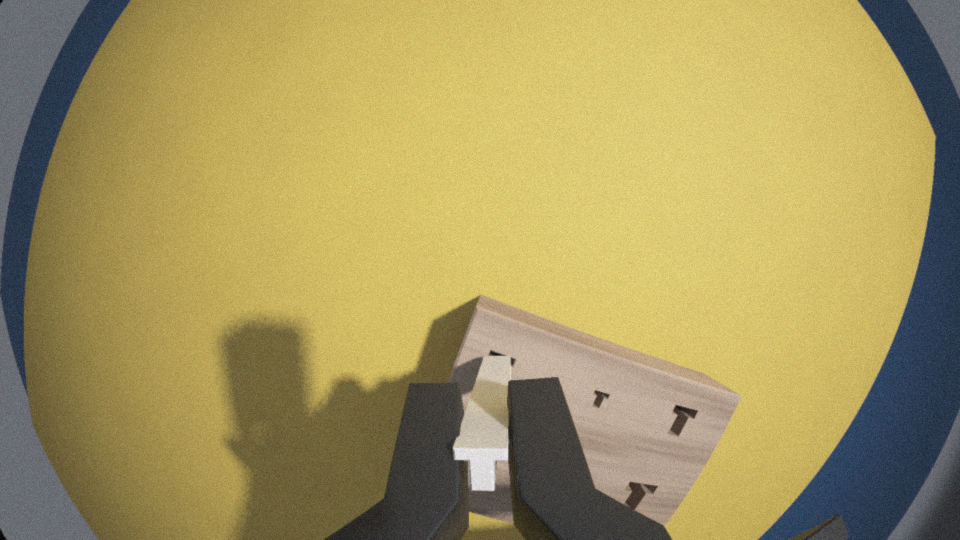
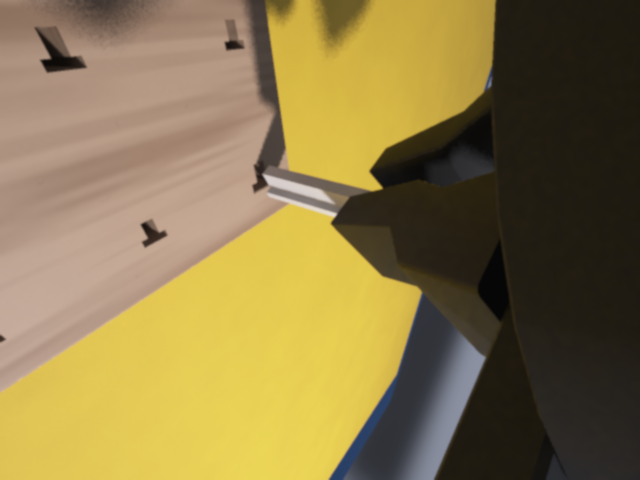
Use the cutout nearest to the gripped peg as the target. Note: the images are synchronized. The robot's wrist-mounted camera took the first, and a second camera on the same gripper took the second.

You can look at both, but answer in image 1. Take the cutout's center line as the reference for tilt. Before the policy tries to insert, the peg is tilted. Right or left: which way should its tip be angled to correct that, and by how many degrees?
Left, 2.5 degrees

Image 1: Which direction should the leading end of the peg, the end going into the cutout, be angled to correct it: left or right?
left

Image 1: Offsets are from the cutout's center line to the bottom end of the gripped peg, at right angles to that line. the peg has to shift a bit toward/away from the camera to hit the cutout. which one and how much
away, 1 mm

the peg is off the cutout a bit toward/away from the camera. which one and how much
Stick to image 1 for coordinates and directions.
toward, 1 mm

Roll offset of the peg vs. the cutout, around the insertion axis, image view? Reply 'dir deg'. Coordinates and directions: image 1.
ccw 22.7

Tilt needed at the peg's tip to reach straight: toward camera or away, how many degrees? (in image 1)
Toward, 2.3°
